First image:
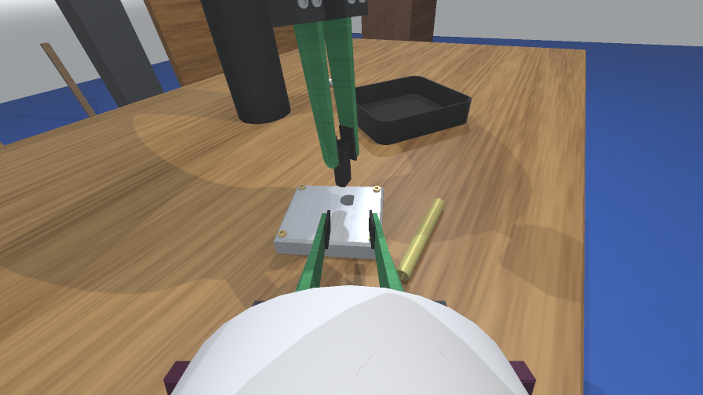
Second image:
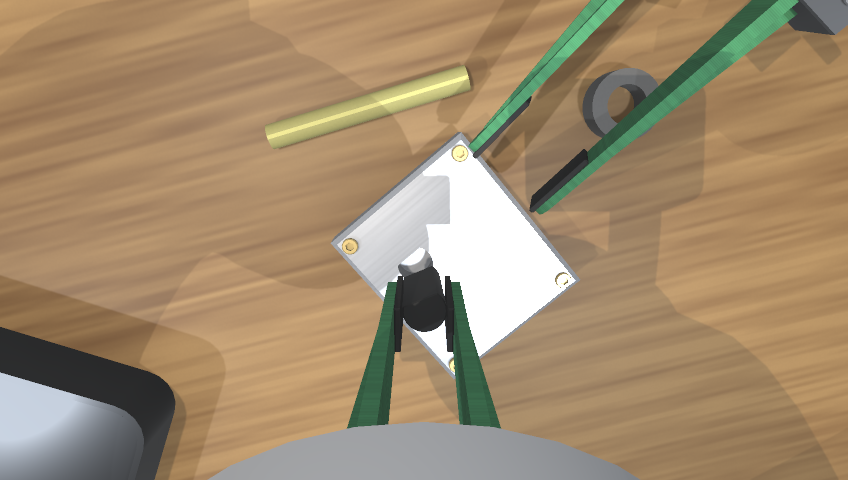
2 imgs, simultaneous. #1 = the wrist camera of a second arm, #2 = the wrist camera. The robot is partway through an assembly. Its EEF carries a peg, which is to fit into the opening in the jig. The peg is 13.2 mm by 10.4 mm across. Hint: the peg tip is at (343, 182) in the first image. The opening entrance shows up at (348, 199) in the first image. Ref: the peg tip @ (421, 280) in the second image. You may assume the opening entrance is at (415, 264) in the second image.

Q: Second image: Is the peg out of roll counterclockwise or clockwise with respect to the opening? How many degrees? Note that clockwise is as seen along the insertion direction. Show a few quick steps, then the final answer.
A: Across its tip, its midline runs from (404, 287) to (439, 273)
Matched to the opening, that would run from (407, 292) to (436, 269)
So it's rolled about 18° clockwise
So: clockwise, 18 deg
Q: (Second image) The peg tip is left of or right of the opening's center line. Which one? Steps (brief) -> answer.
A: Tip at (421, 280), opening at (415, 264)
Gap along the axis ≈ 17.9 mm
Pushed straight in, it lands at (420, 268)
Its miss has a component of 5.0 px right
Scale that way ≈ 2.58 px/mm
Offset = 5.0 / 2.58 = 1.9 mm
So: right
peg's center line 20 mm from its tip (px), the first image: (342, 160)
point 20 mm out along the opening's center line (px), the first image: (346, 179)
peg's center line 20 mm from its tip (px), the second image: (423, 297)
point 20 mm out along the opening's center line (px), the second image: (416, 278)
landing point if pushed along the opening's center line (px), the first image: (345, 200)
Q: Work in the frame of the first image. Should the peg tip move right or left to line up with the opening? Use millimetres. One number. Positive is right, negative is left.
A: 2.4
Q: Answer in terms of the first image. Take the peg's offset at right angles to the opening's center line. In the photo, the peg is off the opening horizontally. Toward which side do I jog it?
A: The right side
